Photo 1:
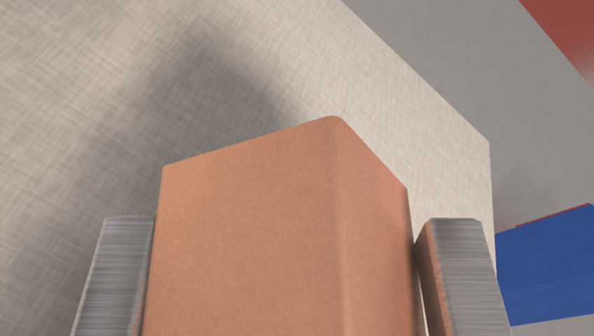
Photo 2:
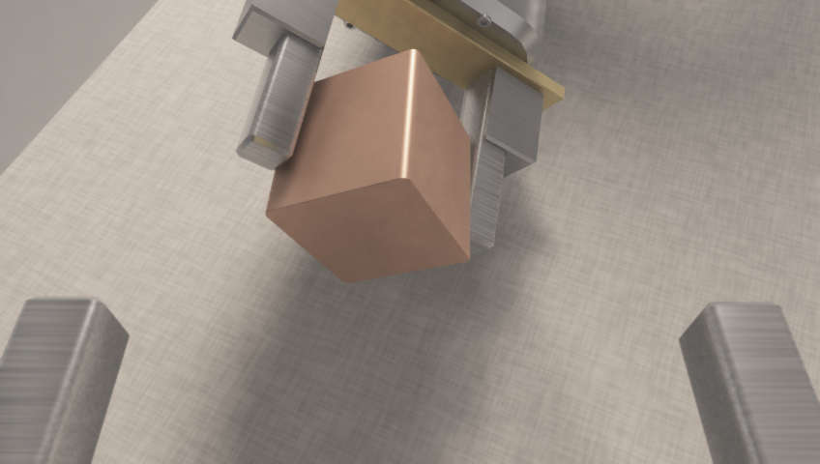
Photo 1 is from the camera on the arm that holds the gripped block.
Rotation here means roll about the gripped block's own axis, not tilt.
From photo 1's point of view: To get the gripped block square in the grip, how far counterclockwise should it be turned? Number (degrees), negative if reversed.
-30

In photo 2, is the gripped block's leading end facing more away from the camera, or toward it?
Toward
